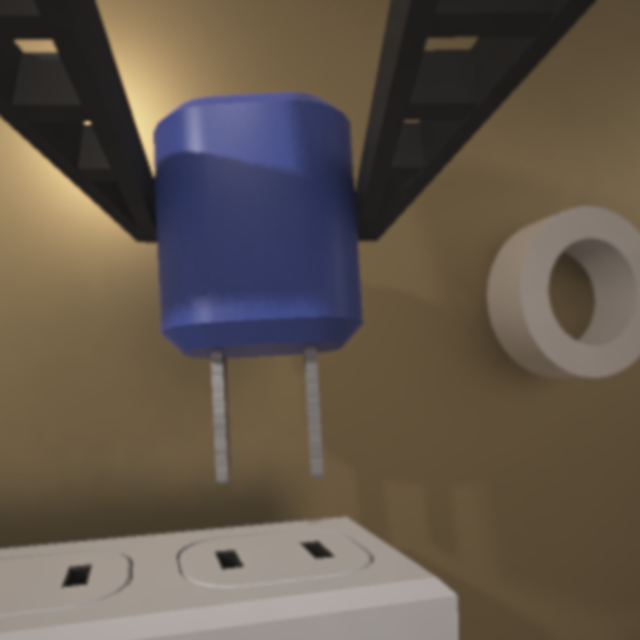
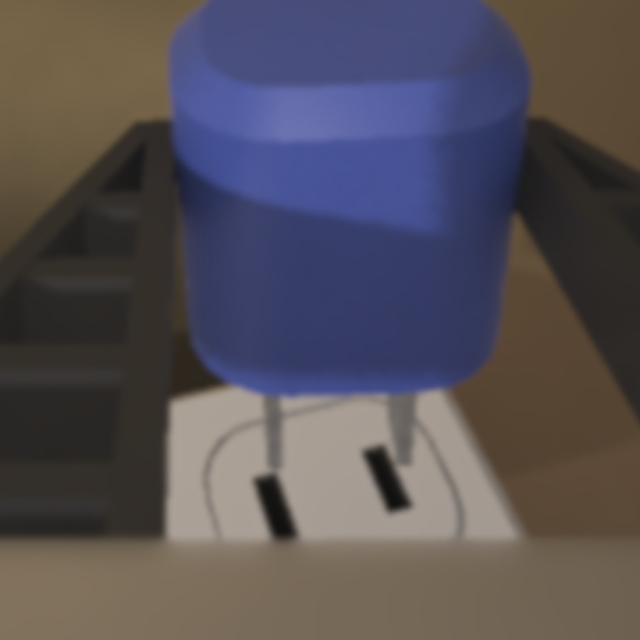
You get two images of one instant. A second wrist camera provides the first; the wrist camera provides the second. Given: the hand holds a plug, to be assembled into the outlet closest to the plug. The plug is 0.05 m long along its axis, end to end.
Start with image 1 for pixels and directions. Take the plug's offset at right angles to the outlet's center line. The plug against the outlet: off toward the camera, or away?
toward the camera
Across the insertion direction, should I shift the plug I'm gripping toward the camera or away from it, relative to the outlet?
I should shift it away from the camera.
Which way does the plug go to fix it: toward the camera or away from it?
Away from the camera, 0.9 mm.
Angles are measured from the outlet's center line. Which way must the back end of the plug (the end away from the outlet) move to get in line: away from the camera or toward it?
Toward it
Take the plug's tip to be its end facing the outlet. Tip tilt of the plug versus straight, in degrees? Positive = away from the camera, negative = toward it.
-4°
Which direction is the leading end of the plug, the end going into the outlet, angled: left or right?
right
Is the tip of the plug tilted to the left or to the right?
The tip is tilted to the right.
